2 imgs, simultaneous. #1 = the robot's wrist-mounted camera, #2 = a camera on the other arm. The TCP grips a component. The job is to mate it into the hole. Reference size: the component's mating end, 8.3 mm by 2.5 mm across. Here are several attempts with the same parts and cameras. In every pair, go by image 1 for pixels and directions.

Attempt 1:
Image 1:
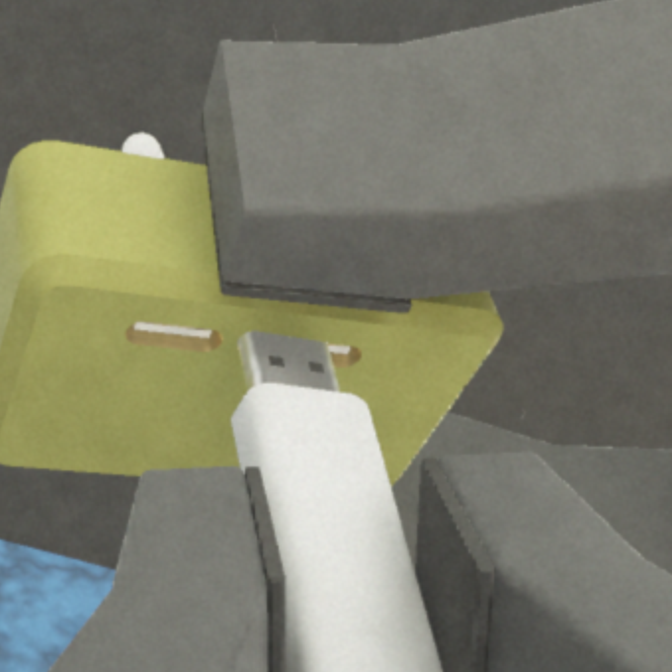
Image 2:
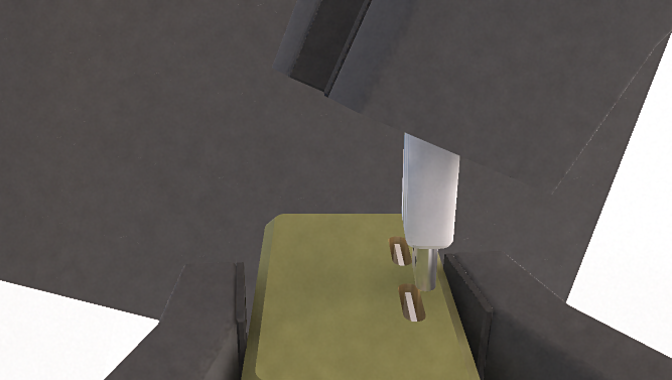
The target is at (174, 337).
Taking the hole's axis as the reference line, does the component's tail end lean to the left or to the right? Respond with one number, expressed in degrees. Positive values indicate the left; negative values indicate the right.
1
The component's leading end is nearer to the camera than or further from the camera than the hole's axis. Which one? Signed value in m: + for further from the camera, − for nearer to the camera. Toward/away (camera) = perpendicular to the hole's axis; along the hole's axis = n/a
0.0025
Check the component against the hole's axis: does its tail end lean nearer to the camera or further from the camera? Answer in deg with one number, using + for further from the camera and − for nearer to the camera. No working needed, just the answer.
2
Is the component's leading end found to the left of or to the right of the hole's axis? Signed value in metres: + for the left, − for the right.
-0.0087
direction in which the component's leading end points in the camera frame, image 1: [-0.12, -0.79, 0.60]

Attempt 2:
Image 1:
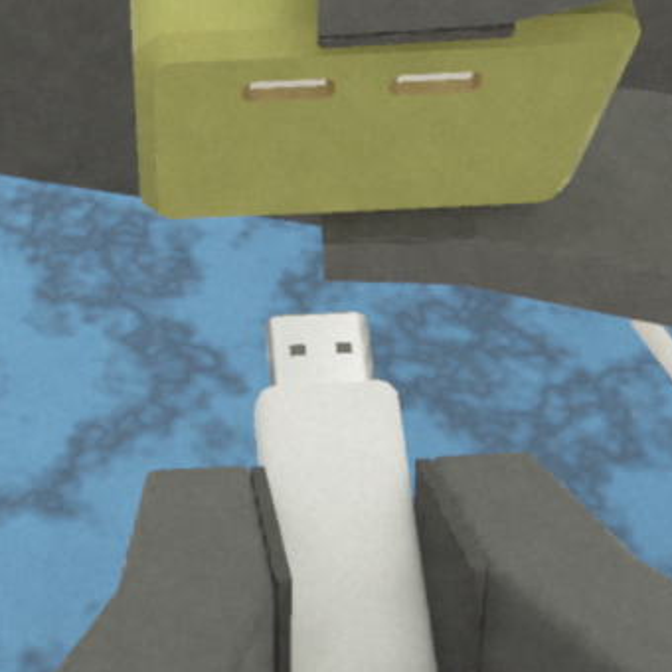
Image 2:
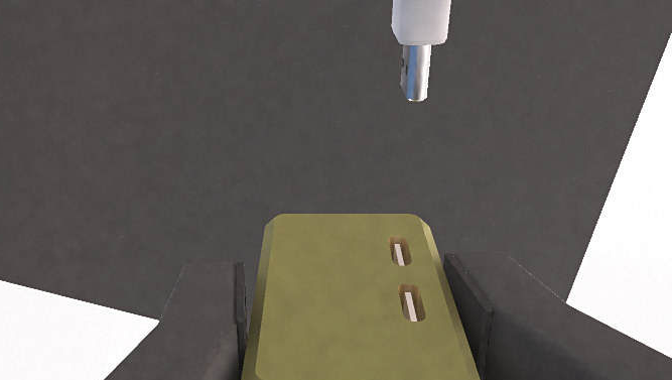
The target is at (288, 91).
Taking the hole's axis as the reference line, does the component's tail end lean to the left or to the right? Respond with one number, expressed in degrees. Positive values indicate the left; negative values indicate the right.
0
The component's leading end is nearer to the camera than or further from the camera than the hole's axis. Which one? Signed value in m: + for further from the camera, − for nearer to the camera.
0.0000
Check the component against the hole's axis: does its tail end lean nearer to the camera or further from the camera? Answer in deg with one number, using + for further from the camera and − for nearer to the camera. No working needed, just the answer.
0
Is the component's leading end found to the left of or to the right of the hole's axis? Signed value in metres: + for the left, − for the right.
0.0000
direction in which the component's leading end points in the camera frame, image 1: [-0.05, -0.90, 0.42]

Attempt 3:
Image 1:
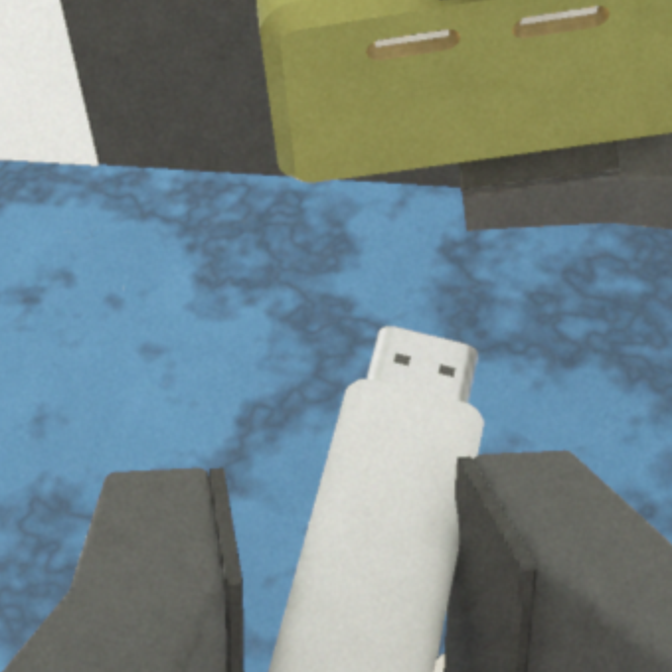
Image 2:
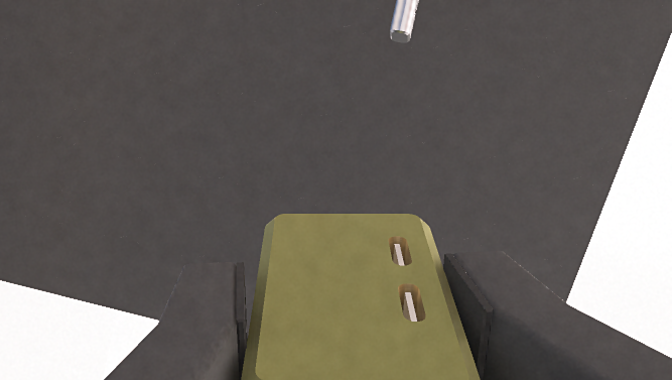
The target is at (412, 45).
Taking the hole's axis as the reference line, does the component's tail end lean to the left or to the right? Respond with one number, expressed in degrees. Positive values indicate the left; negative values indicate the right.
17
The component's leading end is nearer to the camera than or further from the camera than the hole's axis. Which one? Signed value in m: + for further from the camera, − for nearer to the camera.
0.0015
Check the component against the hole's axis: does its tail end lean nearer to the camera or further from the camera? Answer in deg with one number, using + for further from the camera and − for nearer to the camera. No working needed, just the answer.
-14
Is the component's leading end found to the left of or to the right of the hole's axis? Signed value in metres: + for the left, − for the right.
0.0028
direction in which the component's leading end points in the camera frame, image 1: [0.30, -0.80, 0.53]

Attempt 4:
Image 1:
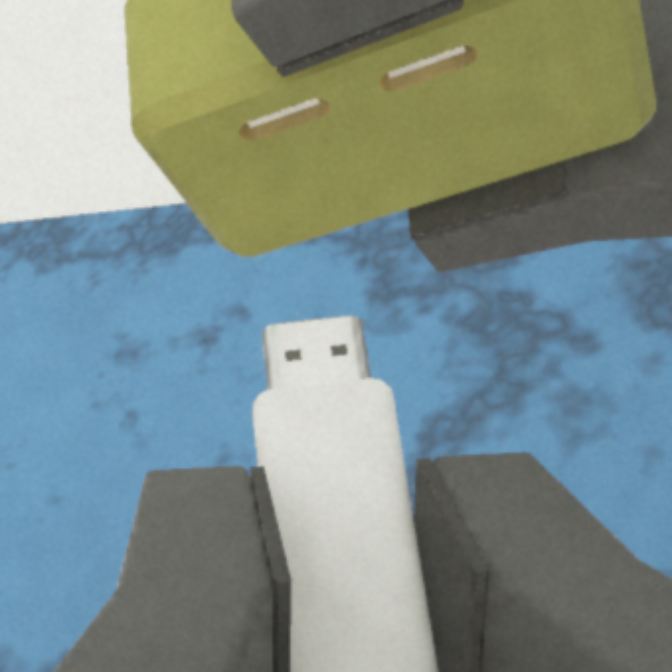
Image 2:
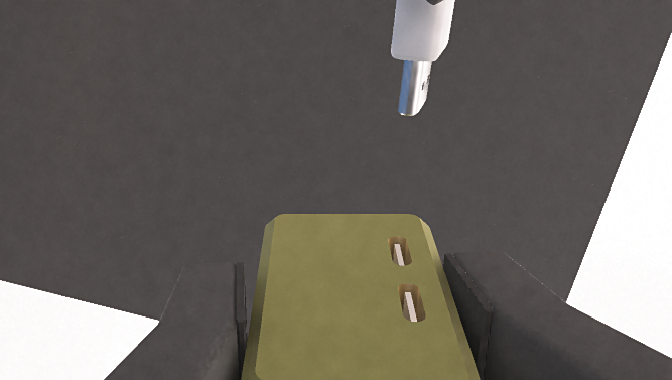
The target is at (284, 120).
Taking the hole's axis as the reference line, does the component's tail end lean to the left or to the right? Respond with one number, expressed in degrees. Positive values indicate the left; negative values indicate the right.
0
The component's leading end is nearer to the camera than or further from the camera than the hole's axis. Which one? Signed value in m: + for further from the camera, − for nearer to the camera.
-0.0001
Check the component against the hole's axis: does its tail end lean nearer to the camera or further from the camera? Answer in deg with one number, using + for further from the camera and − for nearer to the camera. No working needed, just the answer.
-3
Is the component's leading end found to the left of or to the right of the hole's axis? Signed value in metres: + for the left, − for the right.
0.0000
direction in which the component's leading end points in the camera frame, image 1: [-0.05, -0.87, 0.48]

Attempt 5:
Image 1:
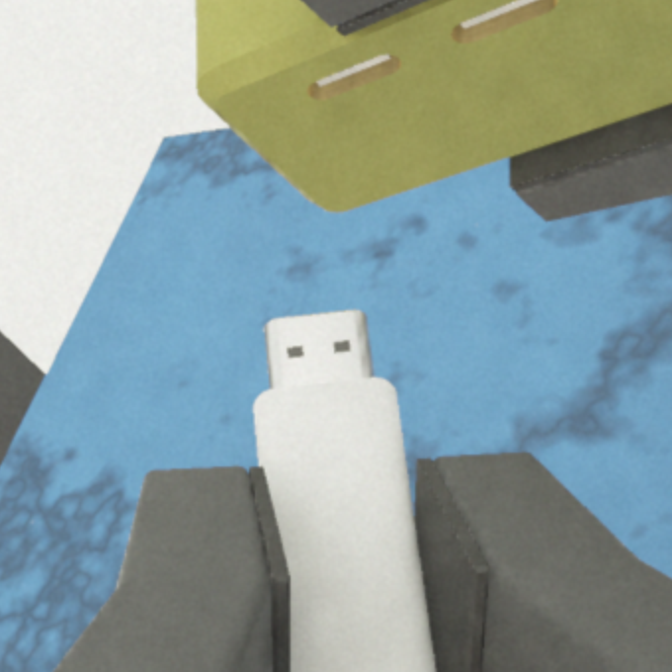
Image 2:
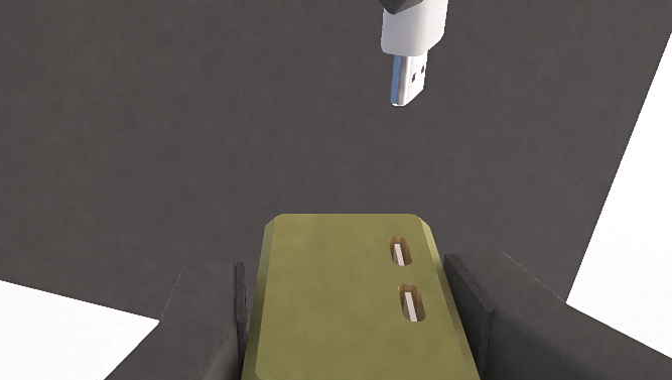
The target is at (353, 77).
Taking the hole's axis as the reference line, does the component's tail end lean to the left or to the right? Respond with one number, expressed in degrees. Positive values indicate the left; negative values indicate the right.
-3
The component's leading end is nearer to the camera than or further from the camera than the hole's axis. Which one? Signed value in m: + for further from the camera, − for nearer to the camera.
0.0021
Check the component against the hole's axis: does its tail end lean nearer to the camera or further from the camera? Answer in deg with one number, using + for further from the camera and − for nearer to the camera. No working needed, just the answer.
-3
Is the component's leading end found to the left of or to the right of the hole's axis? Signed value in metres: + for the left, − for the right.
0.0043
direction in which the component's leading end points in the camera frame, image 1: [-0.05, -0.90, 0.42]

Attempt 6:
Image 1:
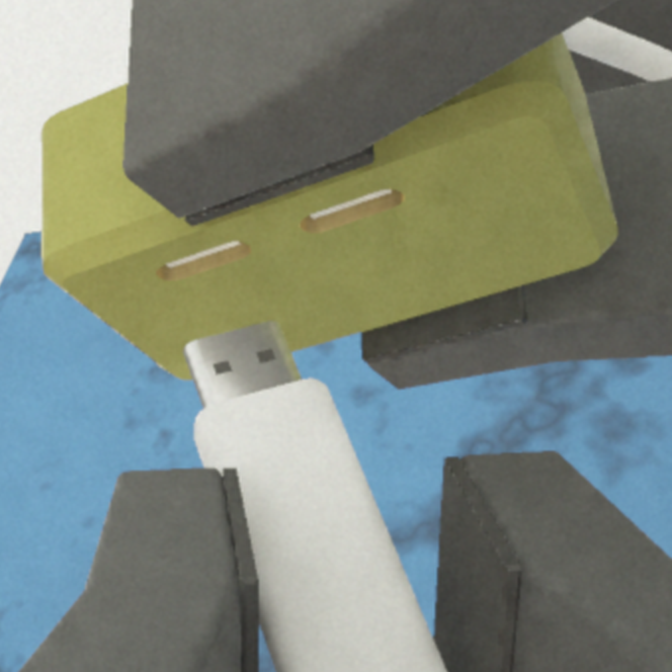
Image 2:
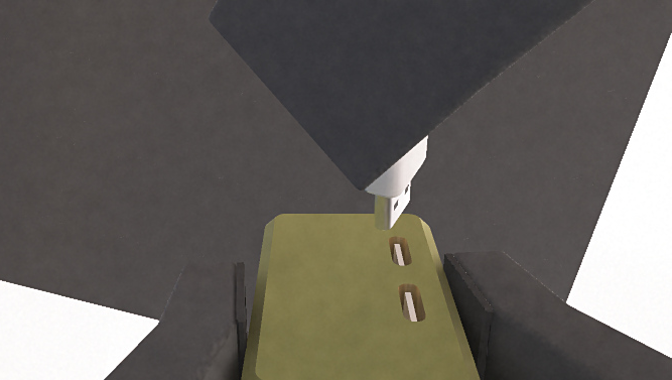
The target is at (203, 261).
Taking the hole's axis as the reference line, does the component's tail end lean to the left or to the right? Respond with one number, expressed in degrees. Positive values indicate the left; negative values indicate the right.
-14
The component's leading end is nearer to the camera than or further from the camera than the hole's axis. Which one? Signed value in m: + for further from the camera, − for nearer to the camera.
0.0010
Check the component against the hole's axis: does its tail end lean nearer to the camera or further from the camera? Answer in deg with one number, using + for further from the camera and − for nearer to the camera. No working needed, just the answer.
-3
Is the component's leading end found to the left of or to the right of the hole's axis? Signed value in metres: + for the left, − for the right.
-0.0018
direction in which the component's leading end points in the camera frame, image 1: [-0.28, -0.84, 0.47]
